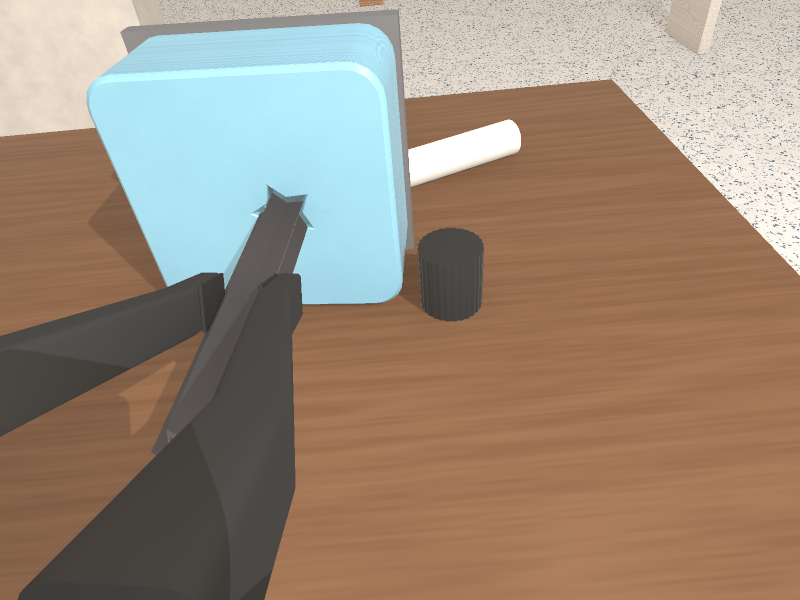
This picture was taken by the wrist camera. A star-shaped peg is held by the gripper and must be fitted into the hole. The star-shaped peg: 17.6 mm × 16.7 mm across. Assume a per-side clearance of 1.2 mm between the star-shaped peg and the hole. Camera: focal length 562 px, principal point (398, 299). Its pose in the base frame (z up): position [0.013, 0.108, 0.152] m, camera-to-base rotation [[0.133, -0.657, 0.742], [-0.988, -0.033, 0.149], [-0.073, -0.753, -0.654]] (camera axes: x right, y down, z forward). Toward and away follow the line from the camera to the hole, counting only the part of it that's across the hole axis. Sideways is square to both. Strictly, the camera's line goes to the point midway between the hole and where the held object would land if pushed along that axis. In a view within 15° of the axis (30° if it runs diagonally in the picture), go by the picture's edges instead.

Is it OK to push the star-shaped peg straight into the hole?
Yes. It's lined up and straight, so guide it straight in.
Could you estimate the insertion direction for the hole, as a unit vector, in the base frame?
[1.00, 0.07, 0.00]
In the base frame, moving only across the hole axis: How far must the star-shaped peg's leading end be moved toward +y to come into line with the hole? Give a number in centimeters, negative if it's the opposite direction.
0.06
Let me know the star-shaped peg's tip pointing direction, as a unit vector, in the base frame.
[1.00, 0.07, 0.00]
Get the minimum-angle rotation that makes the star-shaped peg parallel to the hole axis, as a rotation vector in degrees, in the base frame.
[0, 0, 0]
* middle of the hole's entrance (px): (283, 213)
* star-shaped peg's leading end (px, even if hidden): (285, 213)
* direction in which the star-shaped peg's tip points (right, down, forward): [0.06, -0.66, 0.75]
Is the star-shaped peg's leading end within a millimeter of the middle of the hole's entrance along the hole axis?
yes
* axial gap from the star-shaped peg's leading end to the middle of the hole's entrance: 0.02 cm
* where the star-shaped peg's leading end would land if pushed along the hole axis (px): (285, 212)
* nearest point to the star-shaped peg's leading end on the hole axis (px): (283, 213)
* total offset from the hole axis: 0.06 cm
